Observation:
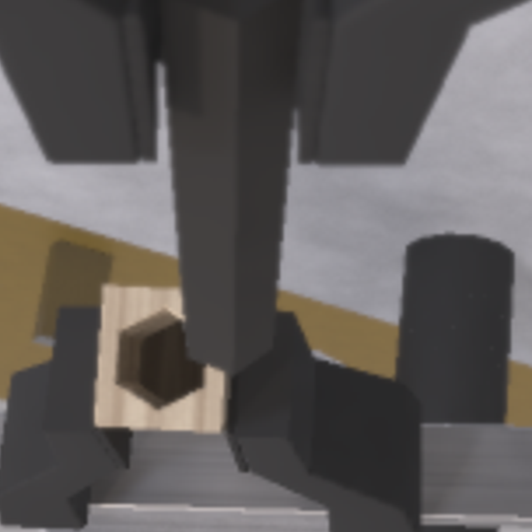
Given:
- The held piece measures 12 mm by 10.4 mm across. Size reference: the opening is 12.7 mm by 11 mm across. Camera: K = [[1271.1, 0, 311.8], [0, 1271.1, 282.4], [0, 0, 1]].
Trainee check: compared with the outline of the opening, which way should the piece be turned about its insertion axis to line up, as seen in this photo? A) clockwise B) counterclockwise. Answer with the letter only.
A

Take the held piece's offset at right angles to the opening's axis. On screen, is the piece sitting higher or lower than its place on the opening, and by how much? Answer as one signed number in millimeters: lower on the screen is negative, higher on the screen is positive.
+3.4 mm

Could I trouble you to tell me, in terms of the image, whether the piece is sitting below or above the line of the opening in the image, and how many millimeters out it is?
Above, 3.4 mm

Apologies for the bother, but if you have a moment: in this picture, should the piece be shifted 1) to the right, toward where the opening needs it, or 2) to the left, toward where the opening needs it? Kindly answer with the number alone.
2

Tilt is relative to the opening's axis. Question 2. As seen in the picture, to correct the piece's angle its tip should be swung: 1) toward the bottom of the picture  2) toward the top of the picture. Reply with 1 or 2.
2

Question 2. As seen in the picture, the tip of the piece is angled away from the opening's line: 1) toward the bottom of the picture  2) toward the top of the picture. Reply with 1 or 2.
1

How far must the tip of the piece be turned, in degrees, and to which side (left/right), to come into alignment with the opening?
2 degrees, right

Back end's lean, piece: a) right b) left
a
